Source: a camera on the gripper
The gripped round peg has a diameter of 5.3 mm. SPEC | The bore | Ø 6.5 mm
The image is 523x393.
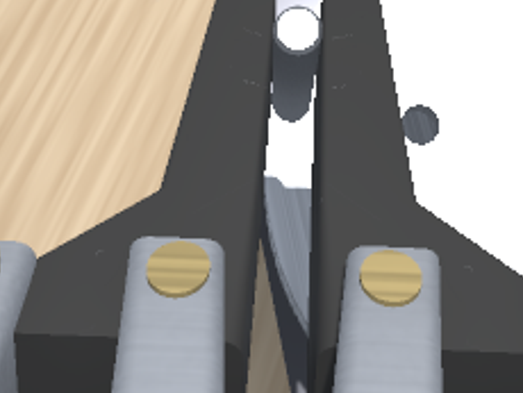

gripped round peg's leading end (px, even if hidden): (291, 103)
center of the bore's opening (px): (420, 124)
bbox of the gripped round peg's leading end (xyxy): [275, 87, 307, 119]
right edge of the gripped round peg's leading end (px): (307, 103)
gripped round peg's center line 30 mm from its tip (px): (296, 43)
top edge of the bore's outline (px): (419, 104)
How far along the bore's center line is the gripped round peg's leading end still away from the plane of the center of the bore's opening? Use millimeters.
Can't tell exactly from nearly end-on: about 24 to 42 mm. A side view would settle it.
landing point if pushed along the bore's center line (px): (288, 145)
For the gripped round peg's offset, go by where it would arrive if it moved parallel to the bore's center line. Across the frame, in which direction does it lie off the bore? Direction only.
left
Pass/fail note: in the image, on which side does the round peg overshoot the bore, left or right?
Left
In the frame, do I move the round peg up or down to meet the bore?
up
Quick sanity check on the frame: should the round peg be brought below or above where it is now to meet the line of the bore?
Above
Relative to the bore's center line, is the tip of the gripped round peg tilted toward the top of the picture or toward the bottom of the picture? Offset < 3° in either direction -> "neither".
neither
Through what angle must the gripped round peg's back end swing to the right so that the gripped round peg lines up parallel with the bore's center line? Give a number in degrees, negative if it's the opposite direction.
0
